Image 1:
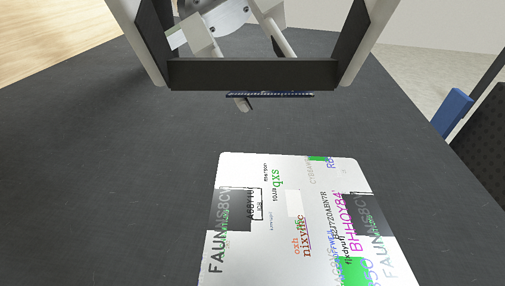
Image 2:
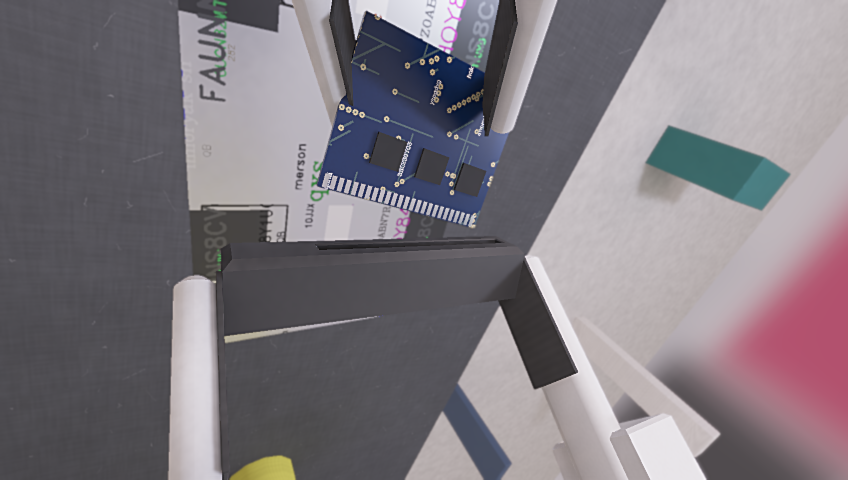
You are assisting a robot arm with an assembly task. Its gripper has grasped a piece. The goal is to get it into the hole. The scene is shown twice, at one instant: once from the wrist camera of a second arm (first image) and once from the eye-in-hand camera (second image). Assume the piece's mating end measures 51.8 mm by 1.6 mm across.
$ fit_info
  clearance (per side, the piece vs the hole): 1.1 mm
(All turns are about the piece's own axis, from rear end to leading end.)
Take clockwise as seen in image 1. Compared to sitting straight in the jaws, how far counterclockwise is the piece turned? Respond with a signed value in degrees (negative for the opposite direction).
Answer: -26
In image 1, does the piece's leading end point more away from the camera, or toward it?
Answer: toward
